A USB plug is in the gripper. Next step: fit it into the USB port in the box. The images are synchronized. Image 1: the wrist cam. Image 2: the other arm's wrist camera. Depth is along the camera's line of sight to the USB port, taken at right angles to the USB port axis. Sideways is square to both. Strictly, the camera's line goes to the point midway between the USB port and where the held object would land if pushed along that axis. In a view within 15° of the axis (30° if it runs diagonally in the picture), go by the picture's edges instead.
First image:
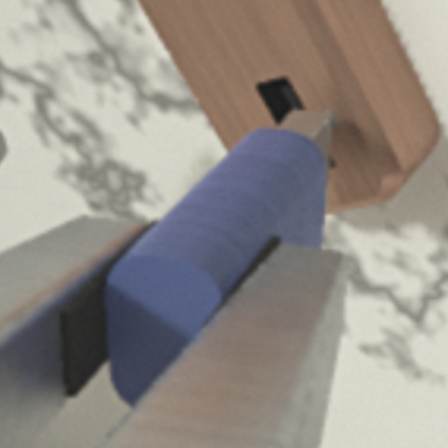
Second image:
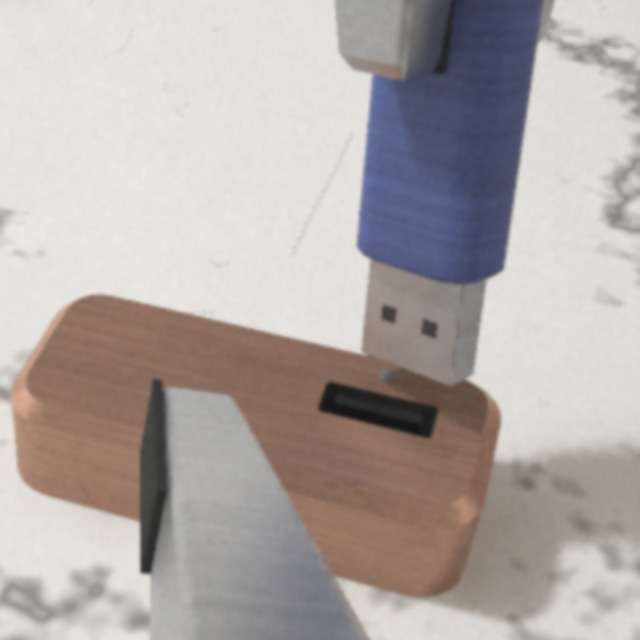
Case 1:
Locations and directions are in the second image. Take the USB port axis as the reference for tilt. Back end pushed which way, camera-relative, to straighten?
Toward the camera.
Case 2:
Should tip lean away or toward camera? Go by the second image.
away
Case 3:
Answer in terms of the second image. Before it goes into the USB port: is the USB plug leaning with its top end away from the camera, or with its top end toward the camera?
away
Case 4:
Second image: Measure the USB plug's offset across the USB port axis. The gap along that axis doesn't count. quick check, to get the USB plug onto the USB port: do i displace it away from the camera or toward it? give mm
toward the camera, 3.3 mm
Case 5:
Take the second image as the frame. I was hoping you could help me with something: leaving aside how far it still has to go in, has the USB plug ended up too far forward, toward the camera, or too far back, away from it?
back
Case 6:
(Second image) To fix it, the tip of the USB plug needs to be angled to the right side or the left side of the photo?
It needs to be angled to the left side.
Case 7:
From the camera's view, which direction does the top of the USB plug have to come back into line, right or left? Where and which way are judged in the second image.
Right
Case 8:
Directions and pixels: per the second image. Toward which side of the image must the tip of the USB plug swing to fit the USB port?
Left
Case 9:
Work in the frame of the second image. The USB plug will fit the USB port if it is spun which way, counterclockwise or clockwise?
counterclockwise
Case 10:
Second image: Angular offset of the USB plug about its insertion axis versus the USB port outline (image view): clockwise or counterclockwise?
clockwise
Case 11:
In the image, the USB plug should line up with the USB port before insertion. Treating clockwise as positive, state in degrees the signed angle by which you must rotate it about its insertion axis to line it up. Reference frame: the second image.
-28°
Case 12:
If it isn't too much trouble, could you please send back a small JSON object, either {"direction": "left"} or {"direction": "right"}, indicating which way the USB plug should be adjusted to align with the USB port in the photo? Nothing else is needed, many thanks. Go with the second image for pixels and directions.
{"direction": "left"}
